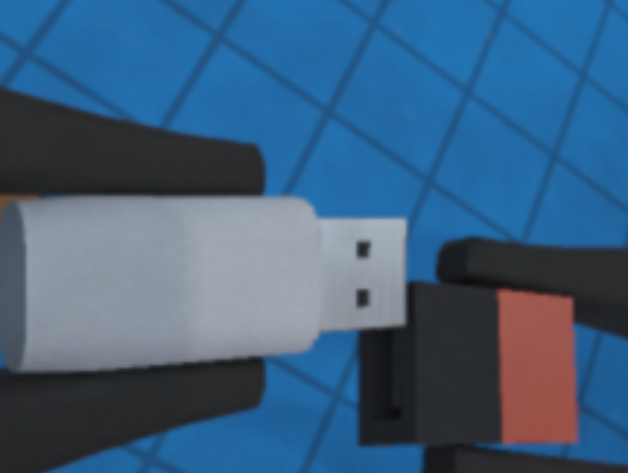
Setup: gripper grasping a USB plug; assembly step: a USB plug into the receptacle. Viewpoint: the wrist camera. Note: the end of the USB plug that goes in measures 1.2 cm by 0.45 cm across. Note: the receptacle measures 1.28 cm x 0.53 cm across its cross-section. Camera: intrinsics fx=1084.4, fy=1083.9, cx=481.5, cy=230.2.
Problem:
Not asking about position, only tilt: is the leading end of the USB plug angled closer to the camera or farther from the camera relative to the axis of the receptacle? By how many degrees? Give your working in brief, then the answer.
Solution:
If it were straight, the USB plug would be seen about 52° from end-on
It's seen about 57° from end-on
Its back end leans 57 - 52 = 5° farther from the camera, so its leading end points closer to the camera
Final answer: 5° closer
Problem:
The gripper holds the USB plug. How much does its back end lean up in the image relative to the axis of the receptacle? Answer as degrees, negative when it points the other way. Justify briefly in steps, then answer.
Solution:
Leading end at (395, 271)
30 mm back along its center line: (132, 281)
If it were straight, that would be at (145, 240)
The difference has a component of 41.0 px down in the image
At about 10.56 px/mm, that's 41.0 / 10.56 = 3.9 mm
Its back end leans asin(3.9 / 30) = 7° that way, so its leading end points up in the image
Final answer: -7
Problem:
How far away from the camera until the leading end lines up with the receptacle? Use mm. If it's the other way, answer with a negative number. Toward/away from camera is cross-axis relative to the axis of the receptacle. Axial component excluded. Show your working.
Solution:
Leading end at (395, 271), receptacle at (386, 364)
Gap along the axis ≈ 1.8 mm
Pushed straight in, it lands at (408, 272)
Its miss has a component of 13.6 px closer to the camera
Scale that way ≈ 5.44 px/mm
Offset = 13.6 / 5.44 = 2.5 mm
Final answer: 2.5
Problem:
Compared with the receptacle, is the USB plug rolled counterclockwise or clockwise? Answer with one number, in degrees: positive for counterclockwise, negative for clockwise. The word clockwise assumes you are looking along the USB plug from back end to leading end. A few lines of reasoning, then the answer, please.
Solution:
Across its leading end, its midline runs from (395, 324) to (396, 217)
Matched to the receptacle, that would run from (401, 324) to (390, 218)
So it's rolled about 11° clockwise
Final answer: -11
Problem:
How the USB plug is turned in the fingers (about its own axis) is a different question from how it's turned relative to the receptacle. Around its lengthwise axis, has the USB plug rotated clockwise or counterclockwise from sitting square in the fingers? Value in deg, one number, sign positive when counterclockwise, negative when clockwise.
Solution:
0
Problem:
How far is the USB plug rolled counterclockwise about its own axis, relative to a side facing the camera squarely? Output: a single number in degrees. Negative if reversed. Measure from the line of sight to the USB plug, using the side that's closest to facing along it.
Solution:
-4
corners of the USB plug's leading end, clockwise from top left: (385, 217), (407, 218), (406, 326), (385, 322)
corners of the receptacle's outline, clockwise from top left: (372, 311), (400, 306), (401, 420), (372, 422)
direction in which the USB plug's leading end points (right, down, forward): [0.79, -0.01, 0.61]
